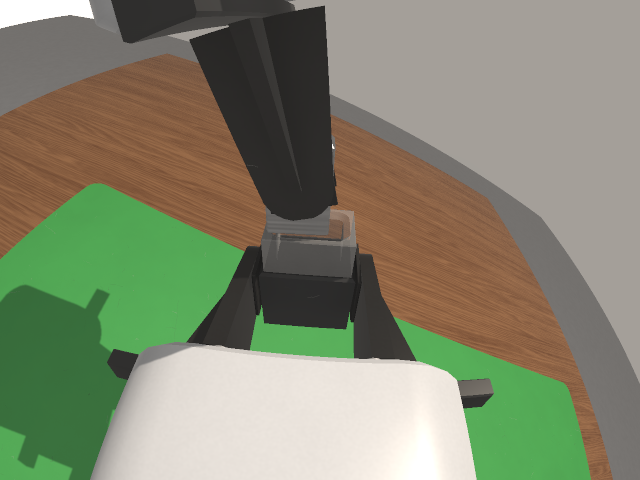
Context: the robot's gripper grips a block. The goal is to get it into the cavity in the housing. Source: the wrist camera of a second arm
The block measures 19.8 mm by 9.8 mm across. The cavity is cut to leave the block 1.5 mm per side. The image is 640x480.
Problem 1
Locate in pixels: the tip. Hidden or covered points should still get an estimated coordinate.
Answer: [298, 226]
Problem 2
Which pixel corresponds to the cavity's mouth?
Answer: [310, 223]
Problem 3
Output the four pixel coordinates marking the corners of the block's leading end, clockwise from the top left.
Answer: [272, 218], [325, 221], [325, 235], [269, 232]
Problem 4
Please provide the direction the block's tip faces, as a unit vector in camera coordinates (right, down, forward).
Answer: [-0.04, 0.77, 0.64]
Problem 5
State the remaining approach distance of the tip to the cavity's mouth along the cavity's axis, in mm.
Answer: 1 mm
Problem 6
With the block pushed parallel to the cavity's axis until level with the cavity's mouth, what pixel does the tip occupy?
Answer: [298, 228]
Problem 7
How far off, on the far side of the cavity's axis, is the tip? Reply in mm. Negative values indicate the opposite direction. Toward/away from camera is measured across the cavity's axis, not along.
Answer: -3
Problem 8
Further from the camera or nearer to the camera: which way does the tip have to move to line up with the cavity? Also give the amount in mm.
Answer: 3 mm further
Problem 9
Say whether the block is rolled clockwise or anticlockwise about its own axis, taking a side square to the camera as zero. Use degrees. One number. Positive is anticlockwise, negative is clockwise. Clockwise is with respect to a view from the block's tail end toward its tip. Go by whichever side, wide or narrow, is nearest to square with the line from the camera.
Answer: -3
